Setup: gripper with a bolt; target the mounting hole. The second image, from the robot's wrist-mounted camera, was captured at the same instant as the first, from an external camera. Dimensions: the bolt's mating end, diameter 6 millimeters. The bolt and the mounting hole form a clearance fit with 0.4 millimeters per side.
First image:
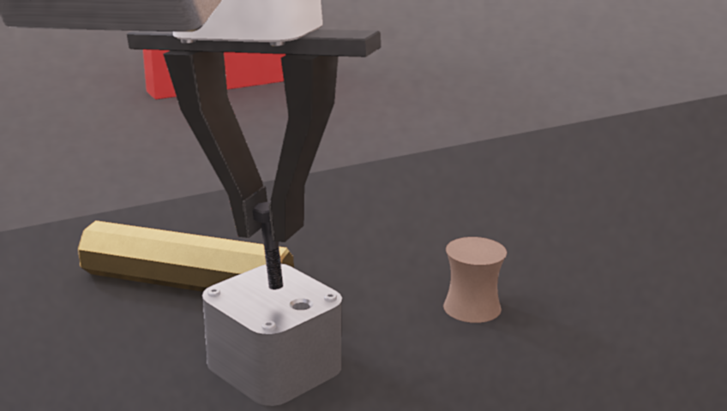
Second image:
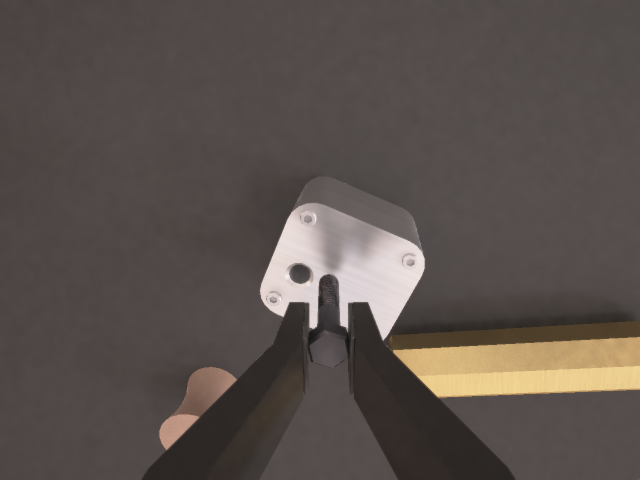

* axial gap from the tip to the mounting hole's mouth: 5.9 mm
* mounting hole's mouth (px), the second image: x=299, y=275
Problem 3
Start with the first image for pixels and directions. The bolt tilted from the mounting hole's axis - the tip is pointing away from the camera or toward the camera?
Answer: toward
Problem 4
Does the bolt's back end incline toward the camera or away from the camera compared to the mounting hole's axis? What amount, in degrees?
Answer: away, 3°
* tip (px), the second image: x=328, y=282
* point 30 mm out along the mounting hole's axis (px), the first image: x=299, y=232
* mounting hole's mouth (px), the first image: x=301, y=304
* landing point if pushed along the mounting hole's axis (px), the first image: x=276, y=300
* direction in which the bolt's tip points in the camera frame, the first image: [0.07, 0.92, 0.38]
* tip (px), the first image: x=276, y=286
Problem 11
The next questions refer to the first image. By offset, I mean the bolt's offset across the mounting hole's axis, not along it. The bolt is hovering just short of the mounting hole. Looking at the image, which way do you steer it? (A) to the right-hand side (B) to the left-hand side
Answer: A
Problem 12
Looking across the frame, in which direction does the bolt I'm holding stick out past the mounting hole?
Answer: To the left.
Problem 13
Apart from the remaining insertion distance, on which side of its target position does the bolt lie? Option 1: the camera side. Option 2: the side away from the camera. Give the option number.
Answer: 2
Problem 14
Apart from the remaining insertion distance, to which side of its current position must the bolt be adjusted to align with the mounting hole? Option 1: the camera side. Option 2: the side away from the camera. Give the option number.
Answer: 1
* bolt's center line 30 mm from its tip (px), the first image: x=267, y=213
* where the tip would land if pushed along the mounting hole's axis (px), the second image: x=330, y=273
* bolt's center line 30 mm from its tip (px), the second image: x=328, y=343
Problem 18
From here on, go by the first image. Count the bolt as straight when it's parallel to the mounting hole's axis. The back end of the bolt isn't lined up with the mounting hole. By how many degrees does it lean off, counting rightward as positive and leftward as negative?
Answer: -4°
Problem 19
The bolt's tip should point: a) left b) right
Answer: a
